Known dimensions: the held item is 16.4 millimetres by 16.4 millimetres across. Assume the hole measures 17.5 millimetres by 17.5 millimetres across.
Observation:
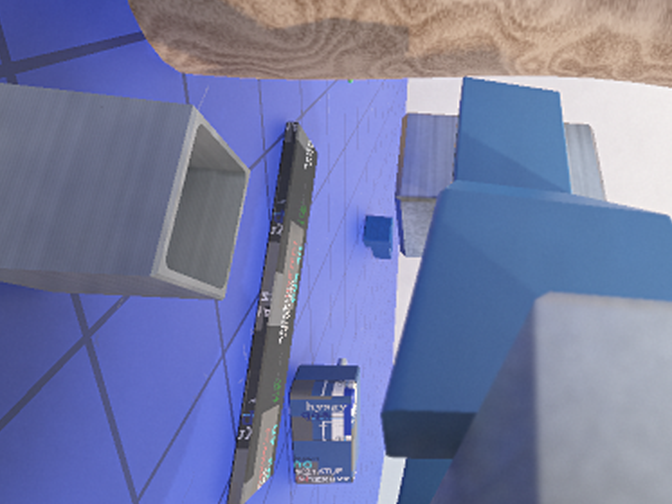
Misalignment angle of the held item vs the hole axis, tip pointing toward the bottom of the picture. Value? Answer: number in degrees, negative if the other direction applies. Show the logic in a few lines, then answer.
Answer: Tip at [401, 186]
20 mm back along its center line: [529, 191]
If it were straight, that would be at [529, 198]
The difference has a component of 6.7 px toward the top of the picture
At about 6.23 px/mm, that's 6.7 / 6.23 = 1.1 mm
Its rear end leans asin(1.1 / 20) = 3° that way, so its tip points toward the bottom of the picture
Answer: 3
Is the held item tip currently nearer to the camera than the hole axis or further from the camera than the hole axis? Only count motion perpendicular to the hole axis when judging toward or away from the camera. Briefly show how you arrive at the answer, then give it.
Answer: Tip at [401, 186], hole at [212, 212]
Gap along the axis ≈ 22.5 mm
Pushed straight in, it lands at [240, 171]
Its miss has a component of 24.7 px further from the camera
Scale that way ≈ 3.0 px/mm
Offset = 24.7 / 3.0 = 8.2 mm
Answer: Further
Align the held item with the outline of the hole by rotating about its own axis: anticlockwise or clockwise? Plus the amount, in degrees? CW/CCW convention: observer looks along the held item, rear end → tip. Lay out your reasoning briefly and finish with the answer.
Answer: Across its tip, its midline runs from [397, 226] to [404, 150]
Matched to the hole, that would run from [398, 232] to [403, 142]
So it's rolled about 17° clockwise
Answer: Anticlockwise, 17°
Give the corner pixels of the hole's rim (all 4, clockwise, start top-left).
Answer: [199, 120], [247, 174], [223, 290], [163, 267]
